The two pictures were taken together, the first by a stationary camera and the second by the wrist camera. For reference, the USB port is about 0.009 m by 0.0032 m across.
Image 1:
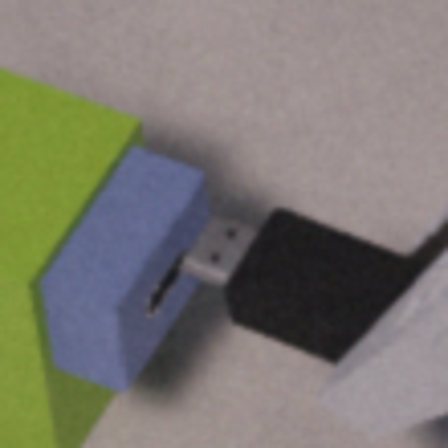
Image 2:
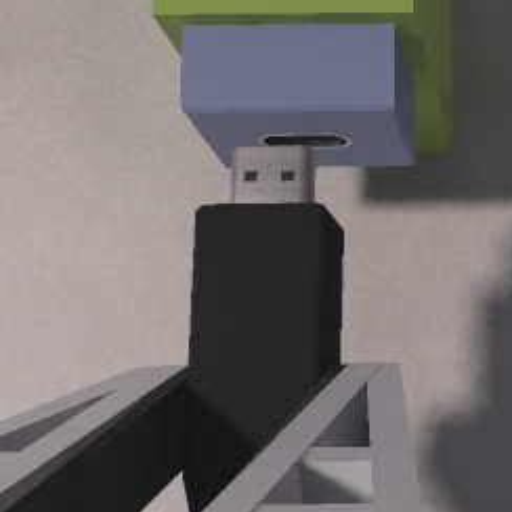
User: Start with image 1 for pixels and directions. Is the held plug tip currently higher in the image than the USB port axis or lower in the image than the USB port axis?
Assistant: Higher
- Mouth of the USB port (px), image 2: (305, 141)
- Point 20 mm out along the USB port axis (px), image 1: (320, 341)
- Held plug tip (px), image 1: (199, 242)
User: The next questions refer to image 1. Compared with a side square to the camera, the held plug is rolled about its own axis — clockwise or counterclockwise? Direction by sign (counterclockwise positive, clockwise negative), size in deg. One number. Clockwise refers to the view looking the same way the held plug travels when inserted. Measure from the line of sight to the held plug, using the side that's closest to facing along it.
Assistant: -29
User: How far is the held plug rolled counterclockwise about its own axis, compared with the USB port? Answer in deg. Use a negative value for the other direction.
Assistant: 4
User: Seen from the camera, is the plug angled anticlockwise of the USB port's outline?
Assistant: Yes
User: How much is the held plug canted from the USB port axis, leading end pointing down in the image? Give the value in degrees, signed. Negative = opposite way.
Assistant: -1
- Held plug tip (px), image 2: (274, 149)
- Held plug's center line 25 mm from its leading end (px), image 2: (265, 393)
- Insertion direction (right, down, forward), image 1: [-0.90, -0.31, 0.31]
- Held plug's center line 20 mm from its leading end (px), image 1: (353, 303)
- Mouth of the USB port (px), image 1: (166, 283)
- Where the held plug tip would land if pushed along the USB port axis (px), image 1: (156, 226)
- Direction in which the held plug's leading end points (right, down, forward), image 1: [-0.89, -0.33, 0.32]
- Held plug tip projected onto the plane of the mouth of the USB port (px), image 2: (274, 97)
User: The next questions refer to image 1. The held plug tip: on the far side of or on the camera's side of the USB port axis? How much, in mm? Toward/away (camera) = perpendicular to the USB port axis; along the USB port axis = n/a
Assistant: Camera's side, 9.7 mm
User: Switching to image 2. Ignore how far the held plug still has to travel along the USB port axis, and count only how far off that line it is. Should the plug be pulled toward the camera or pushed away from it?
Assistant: pushed
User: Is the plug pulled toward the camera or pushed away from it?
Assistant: pulled
